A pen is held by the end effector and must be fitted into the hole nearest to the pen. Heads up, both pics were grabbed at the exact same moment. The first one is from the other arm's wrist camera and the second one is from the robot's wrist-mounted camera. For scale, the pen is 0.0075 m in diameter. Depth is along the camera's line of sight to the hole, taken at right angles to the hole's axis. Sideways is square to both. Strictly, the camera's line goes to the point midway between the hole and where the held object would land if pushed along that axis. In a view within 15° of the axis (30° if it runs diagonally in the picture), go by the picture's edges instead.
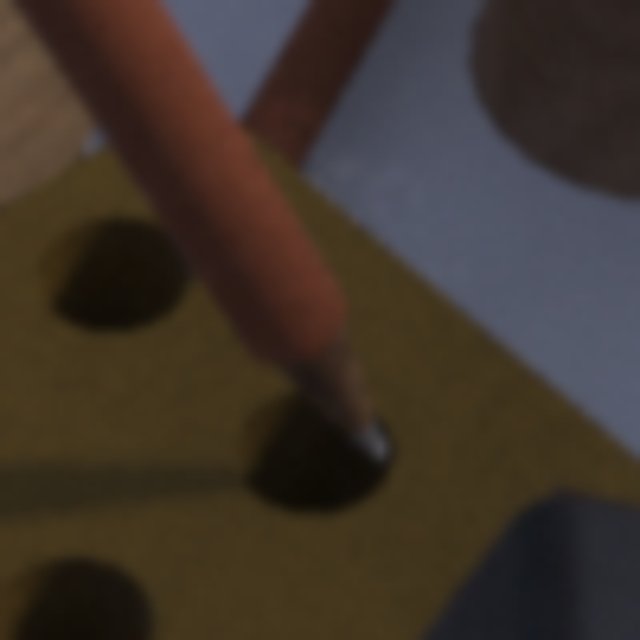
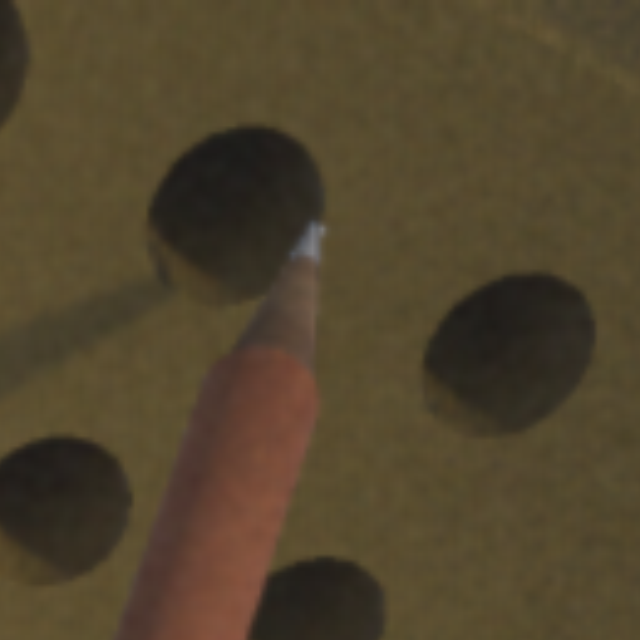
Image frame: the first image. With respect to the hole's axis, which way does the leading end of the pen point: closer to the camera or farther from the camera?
Farther
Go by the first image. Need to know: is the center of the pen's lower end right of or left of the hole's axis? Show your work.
Leading end at (379, 454), hole at (314, 451)
Gap along the axis ≈ 1.9 mm
Pushed straight in, it lands at (379, 470)
Its miss has a component of 65.3 px right
Scale that way ≈ 13.98 px/mm
Offset = 65.3 / 13.98 = 4.7 mm
Answer: Right
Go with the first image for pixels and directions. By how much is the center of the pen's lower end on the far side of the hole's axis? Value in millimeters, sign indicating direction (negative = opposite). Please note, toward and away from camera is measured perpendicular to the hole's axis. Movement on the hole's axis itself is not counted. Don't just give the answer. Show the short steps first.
The first image: leading end at (379, 454), hole at (314, 451)
The second image: leading end at (315, 228), hole at (234, 218)
Let g be the gap along the axis, d the offset away from the first image's camera, and s the offset to the right in the first image
s ≈ 4.7 mm
In the first image it looks -0.3 mm out along the axis: 0.61 g + 0.79 d - 0.01 s = -0.3
In the second image it looks 2.4 mm out along the axis: 0.48 g - 0.88 d = 2.4
Solving: g = 1.8 mm, d = -1.7 mm
Answer: -1.7
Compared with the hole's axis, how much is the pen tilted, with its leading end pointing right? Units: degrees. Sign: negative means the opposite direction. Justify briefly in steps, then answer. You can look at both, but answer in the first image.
Leading end at (379, 454)
30 mm back along its center line: (212, 194)
If it were straight, that would be at (381, 162)
The difference has a component of 169.7 px left
At about 15.78 px/mm, that's 169.7 / 15.78 = 10.8 mm
Its back end leans asin(10.8 / 30) = 21° that way, so its leading end points right
Answer: +21
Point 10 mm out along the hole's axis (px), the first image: (312, 362)
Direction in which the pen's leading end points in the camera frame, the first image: [0.35, 0.49, 0.80]
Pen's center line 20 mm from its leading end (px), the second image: (245, 441)
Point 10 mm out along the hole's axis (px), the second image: (254, 300)
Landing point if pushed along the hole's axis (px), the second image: (311, 213)
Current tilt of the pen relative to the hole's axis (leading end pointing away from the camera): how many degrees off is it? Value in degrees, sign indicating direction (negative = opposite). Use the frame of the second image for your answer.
-1
